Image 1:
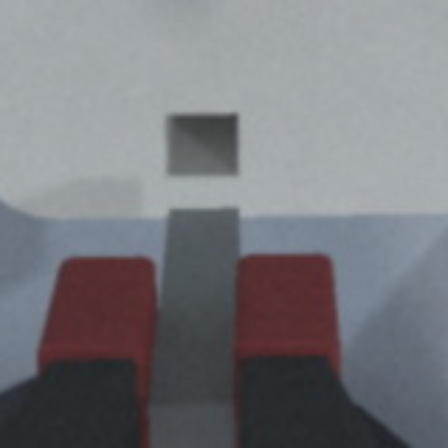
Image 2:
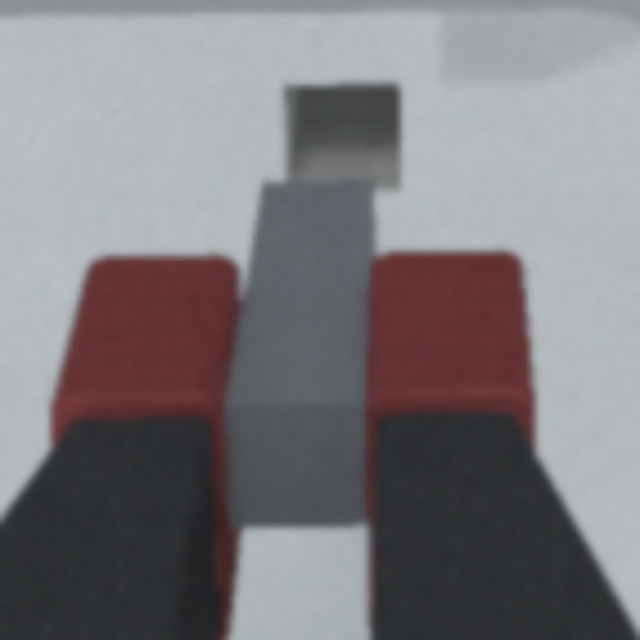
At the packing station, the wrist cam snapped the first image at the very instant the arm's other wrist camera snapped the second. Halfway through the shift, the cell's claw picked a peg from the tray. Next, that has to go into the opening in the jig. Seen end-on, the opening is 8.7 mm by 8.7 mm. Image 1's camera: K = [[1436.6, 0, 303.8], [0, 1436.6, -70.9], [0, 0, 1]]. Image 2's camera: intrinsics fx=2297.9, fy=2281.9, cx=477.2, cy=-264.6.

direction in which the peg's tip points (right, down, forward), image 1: [-0.03, -0.39, 0.92]
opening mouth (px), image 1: (201, 146)
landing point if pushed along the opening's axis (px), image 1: (210, 149)
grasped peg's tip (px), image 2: (319, 232)
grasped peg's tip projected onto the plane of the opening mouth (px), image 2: (329, 132)
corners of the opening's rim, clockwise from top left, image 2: (284, 85), (399, 83), (401, 190), (287, 192)
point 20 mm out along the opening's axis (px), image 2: (334, 252)
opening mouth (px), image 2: (343, 138)
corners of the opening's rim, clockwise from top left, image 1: (164, 115), (237, 114), (238, 176), (166, 177)

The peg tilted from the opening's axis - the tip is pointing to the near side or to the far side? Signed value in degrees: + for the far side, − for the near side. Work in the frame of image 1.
0
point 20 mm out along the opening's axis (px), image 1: (194, 244)
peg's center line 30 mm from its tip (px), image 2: (297, 461)

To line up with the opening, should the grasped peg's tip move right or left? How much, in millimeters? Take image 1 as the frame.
left, 1.1 mm

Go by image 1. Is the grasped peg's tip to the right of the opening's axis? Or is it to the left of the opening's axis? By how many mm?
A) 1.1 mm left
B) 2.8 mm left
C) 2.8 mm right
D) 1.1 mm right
D
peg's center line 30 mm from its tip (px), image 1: (192, 434)
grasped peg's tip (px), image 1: (205, 237)

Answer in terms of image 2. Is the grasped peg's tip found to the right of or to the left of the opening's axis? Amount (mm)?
left, 1.1 mm

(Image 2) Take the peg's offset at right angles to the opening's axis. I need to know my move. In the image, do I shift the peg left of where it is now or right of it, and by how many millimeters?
Right of it, 1.1 mm
